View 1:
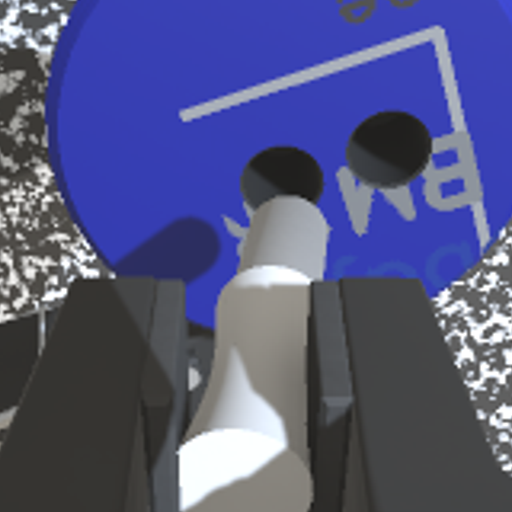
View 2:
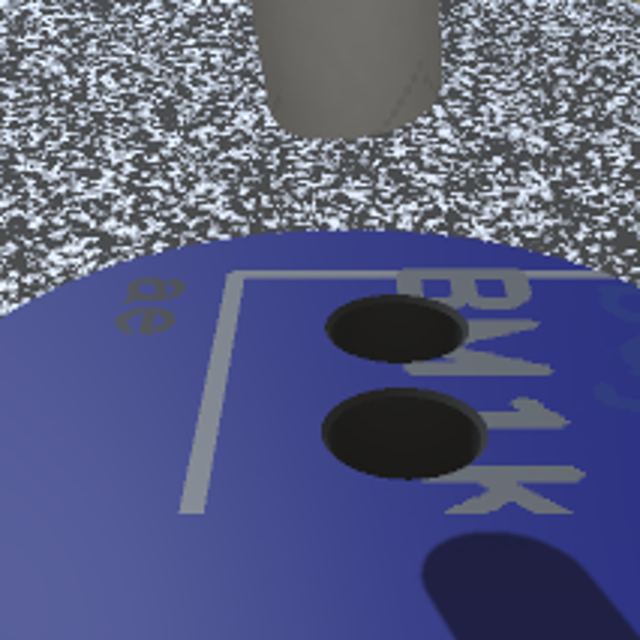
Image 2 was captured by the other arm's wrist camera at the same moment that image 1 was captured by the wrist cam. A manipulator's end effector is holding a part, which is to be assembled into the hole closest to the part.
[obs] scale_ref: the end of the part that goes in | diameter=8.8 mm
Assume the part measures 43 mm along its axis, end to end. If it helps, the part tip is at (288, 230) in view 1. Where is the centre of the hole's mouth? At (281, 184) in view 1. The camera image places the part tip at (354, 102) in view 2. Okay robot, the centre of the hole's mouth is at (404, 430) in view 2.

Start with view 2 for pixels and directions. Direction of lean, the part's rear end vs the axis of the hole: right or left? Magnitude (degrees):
Left, 6.2°
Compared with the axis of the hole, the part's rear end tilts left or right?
Left
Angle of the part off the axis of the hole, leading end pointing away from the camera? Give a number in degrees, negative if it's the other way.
5.4
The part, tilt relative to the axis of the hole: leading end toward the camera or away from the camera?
Away
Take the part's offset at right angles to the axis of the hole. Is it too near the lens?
No
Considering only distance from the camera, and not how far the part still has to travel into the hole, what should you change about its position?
Move it closer to the camera
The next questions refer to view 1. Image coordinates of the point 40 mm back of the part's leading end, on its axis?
(244, 464)
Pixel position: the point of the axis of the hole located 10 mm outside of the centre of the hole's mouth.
(284, 223)
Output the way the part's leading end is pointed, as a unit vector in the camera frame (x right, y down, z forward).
[0.11, -0.55, 0.83]
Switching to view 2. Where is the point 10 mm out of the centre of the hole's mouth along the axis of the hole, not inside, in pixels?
(413, 270)
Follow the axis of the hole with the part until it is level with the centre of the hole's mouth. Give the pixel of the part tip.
(353, 419)
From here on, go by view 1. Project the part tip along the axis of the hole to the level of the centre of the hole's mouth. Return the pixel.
(284, 158)
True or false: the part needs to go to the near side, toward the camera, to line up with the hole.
False
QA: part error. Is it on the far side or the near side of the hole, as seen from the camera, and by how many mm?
Near side, 3.6 mm
